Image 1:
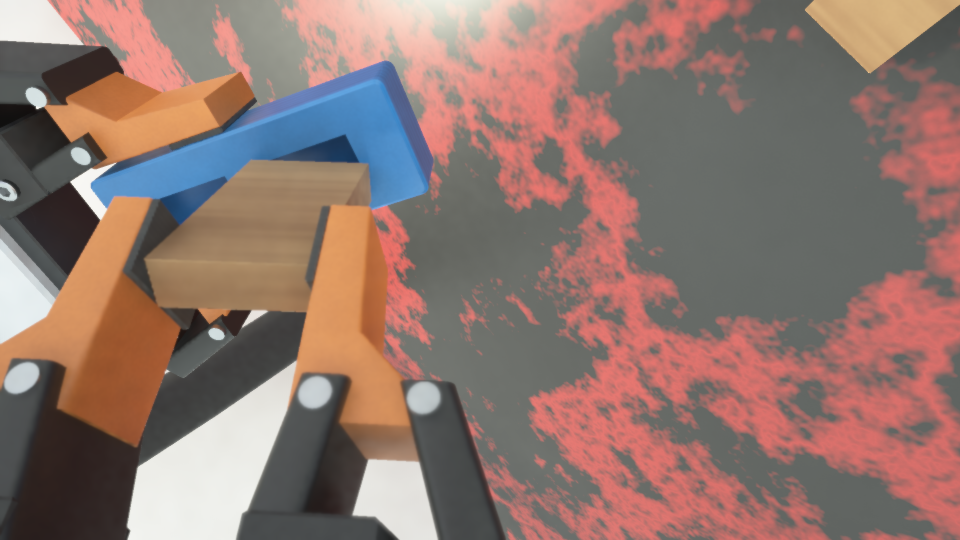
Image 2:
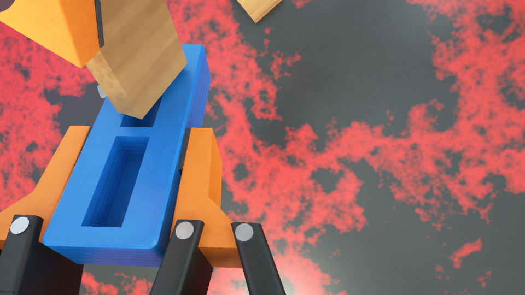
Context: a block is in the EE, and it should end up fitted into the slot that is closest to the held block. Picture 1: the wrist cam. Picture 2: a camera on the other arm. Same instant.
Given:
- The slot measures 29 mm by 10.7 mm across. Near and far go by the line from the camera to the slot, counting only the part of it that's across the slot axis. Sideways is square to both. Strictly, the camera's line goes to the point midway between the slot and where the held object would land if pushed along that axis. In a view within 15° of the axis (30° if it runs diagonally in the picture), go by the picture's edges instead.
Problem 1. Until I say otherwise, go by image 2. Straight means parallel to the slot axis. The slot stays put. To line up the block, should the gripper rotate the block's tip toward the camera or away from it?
Rotate the tip 2.3° away from the camera.
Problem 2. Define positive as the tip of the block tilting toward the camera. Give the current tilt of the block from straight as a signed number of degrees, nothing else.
2.3
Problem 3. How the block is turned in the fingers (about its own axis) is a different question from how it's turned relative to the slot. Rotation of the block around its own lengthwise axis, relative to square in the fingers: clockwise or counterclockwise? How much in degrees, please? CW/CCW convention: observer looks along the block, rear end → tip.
0.0 degrees
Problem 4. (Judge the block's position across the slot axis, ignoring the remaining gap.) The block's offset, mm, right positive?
3 mm
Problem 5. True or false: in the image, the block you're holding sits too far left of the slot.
False
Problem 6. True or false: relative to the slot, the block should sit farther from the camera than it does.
False
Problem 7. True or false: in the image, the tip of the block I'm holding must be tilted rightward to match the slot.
False
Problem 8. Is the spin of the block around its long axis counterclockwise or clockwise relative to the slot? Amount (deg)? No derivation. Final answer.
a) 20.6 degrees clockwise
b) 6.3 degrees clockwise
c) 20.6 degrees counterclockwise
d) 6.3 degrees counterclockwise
a
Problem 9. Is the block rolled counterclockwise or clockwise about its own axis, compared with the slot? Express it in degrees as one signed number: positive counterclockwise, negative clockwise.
-20.6
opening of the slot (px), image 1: (301, 172)
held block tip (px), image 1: (312, 180)
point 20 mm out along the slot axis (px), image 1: (276, 211)
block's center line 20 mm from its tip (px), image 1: (286, 214)
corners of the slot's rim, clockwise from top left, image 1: (237, 171), (345, 134), (365, 173), (260, 208)
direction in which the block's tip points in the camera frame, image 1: [0.02, -0.48, 0.87]
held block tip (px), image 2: (155, 86)
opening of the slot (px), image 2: (147, 93)
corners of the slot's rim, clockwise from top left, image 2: (143, 65), (172, 65), (152, 127), (119, 126)
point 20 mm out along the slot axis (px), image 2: (125, 45)
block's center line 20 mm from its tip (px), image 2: (130, 37)
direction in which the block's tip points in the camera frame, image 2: [0.10, 0.59, 0.80]
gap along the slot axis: 1 mm
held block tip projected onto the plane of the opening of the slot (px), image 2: (156, 89)
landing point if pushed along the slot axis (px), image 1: (313, 178)
